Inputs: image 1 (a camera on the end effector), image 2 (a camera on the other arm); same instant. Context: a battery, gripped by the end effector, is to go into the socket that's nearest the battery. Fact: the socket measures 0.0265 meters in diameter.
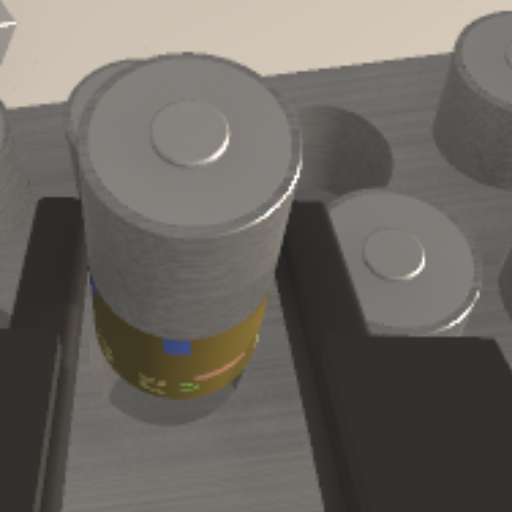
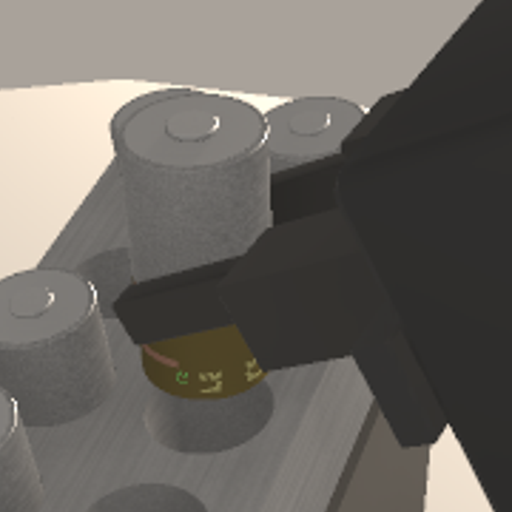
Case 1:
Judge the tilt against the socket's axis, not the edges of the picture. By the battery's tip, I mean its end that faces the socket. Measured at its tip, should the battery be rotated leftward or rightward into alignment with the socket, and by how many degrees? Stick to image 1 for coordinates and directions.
Rightward, 3°

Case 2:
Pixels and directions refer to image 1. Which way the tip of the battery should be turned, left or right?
It should be turned to the right.

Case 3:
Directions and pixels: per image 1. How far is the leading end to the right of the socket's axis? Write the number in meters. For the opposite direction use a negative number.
+0.002

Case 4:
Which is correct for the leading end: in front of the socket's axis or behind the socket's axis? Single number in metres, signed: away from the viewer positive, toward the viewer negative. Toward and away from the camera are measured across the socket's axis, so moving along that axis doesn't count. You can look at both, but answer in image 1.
-0.001

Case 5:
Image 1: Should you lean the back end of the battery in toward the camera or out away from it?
away

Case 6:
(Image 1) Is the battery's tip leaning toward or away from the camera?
It's leaning away from the camera.

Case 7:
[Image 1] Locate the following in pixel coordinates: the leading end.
x=176, y=318

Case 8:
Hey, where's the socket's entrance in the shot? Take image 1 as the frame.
x=167, y=348

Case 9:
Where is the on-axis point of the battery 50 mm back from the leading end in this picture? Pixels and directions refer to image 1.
x=189, y=136

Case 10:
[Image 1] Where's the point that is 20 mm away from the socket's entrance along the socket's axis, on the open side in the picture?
x=161, y=288

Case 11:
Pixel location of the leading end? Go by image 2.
x=208, y=358

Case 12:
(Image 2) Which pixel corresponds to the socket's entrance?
x=208, y=408

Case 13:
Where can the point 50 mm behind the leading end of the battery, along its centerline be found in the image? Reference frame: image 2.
x=192, y=129

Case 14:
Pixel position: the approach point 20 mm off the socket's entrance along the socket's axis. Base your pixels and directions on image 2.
x=194, y=331

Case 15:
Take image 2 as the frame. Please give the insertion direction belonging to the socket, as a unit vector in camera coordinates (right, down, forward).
[0.17, 0.69, 0.70]

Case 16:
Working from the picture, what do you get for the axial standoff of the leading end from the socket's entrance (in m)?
0.012 m

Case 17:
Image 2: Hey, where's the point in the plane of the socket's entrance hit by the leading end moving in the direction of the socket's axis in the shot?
x=216, y=402

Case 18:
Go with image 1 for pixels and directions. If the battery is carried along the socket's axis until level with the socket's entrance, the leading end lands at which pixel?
x=178, y=351
